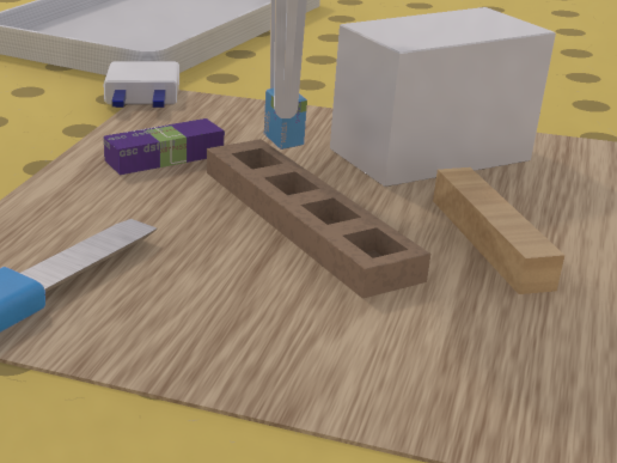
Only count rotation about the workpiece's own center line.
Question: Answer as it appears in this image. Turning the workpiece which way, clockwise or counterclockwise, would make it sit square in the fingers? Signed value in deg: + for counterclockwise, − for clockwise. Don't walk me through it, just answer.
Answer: -23

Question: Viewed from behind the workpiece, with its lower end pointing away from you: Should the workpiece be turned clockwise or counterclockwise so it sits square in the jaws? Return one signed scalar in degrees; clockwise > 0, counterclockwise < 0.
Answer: 23
